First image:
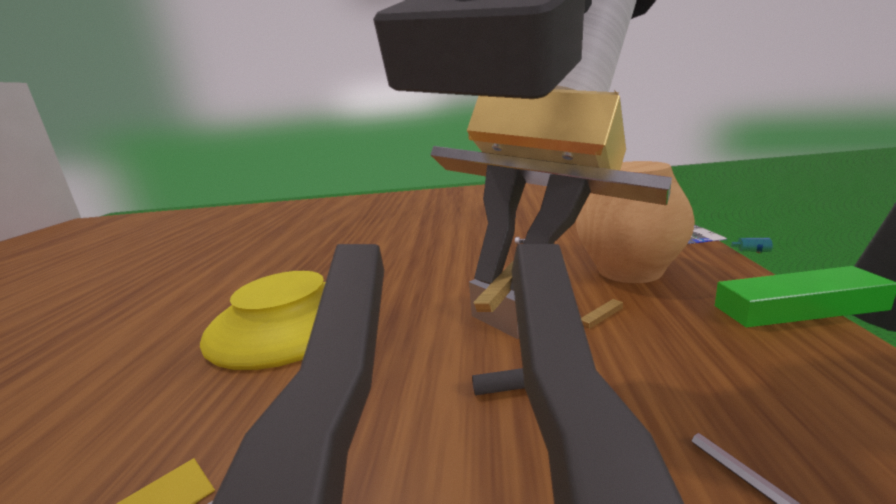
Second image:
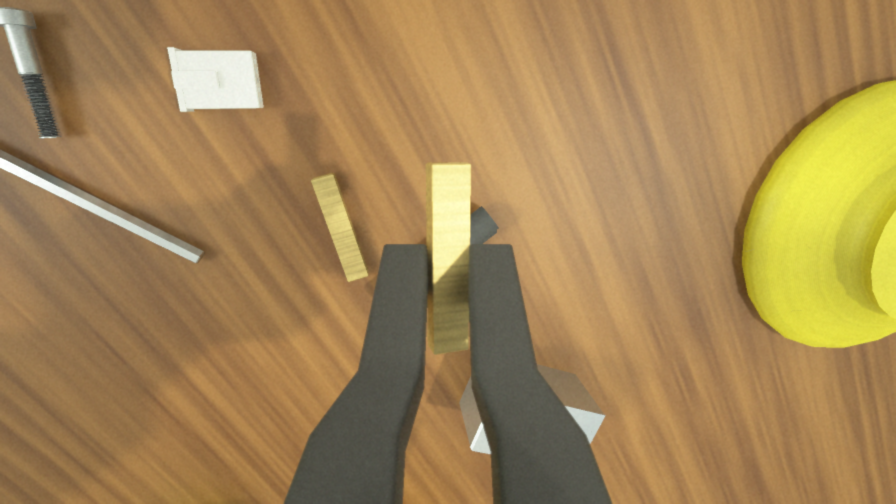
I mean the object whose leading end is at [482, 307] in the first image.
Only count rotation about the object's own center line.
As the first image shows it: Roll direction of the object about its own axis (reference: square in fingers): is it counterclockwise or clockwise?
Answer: Counterclockwise
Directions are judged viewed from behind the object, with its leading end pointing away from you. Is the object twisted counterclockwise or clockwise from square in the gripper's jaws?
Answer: Clockwise
